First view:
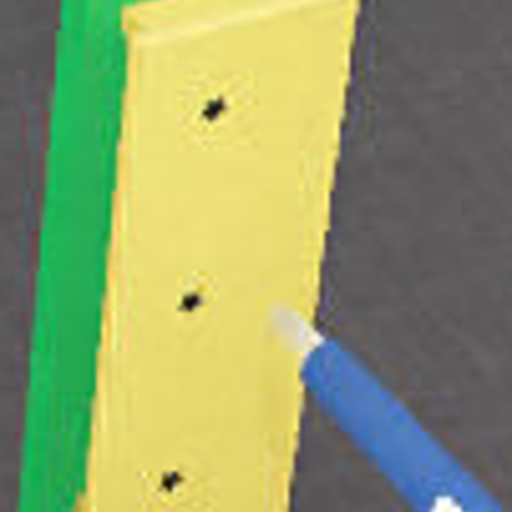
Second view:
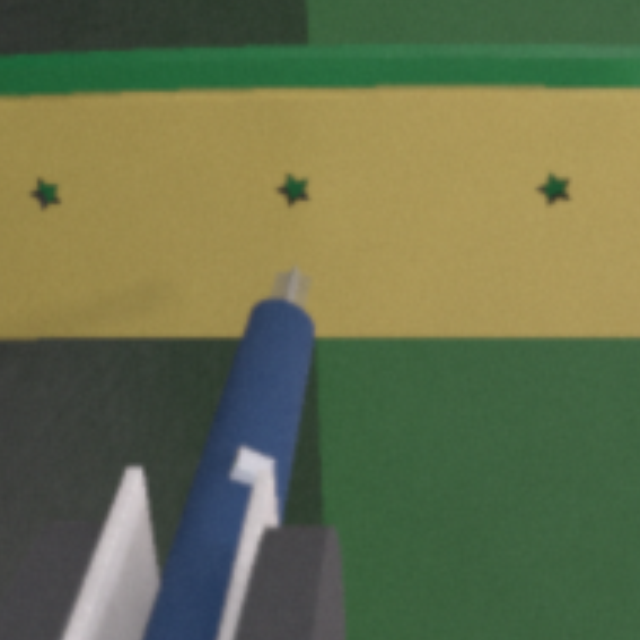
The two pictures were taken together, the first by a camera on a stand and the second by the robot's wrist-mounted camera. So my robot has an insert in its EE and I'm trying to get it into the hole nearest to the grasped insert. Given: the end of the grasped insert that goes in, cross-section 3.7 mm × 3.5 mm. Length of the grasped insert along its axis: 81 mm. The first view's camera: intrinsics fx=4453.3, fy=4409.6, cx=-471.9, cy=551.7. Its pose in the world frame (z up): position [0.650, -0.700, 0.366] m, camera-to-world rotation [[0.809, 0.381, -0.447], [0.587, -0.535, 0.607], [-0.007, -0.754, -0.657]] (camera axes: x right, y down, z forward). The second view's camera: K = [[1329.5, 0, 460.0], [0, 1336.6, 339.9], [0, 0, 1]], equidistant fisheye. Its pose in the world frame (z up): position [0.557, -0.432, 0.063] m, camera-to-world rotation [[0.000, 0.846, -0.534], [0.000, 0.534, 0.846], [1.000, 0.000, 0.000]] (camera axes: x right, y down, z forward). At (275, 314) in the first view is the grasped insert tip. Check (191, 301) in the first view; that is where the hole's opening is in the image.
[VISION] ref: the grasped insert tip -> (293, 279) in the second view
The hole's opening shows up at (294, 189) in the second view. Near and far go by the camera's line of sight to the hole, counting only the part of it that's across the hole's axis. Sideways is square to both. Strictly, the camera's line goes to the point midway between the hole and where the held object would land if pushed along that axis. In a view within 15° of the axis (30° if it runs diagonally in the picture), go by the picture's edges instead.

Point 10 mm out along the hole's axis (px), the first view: (235, 349)
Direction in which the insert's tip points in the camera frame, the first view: [-0.40, -0.60, 0.69]
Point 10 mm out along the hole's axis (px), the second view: (282, 226)
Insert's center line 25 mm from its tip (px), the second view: (262, 399)
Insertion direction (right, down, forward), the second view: [0.00, -0.46, 0.89]
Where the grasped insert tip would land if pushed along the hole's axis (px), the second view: (300, 254)
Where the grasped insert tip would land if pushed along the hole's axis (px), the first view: (247, 283)
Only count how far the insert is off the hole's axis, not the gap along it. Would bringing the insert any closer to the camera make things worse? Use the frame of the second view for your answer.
No
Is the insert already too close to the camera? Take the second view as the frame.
No
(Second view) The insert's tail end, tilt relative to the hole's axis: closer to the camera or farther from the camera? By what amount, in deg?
0°
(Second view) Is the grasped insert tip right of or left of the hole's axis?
Right
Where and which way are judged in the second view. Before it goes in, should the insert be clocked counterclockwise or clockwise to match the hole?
counterclockwise
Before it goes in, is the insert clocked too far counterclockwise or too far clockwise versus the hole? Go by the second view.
clockwise
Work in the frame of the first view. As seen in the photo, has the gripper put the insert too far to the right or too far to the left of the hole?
It has put it too far to the right.
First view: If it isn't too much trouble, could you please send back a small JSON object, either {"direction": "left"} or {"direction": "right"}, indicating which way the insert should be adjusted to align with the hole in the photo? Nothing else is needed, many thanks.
{"direction": "left"}
